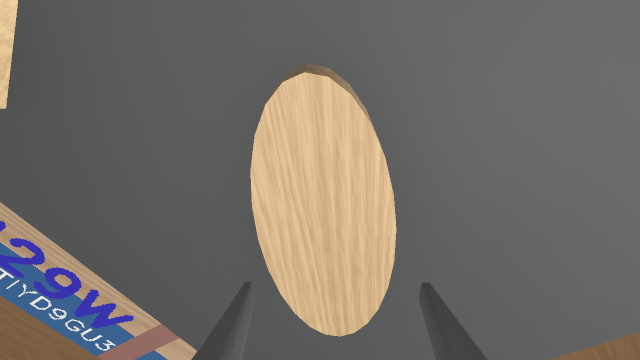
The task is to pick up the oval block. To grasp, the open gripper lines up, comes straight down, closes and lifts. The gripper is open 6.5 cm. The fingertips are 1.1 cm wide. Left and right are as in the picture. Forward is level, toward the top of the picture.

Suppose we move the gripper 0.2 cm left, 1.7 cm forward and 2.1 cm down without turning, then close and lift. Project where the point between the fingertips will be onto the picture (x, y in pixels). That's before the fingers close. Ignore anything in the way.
(330, 222)

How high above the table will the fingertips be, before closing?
0.7 cm

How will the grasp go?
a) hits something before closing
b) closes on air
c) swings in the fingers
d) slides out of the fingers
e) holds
e
